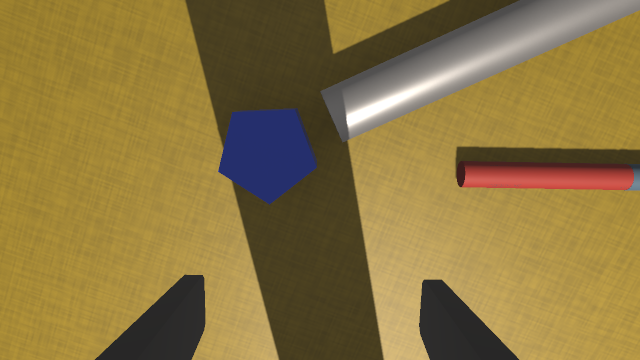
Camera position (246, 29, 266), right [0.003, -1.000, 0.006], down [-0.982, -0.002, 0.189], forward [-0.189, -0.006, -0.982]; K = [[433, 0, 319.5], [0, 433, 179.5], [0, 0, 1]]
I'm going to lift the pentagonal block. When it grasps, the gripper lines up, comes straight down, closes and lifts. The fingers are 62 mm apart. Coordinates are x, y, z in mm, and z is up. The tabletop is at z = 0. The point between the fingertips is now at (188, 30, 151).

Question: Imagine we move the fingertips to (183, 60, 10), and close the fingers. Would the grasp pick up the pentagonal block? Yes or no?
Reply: No

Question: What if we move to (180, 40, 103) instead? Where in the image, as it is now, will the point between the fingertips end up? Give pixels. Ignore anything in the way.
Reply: (289, 264)

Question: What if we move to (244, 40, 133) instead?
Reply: (282, 104)
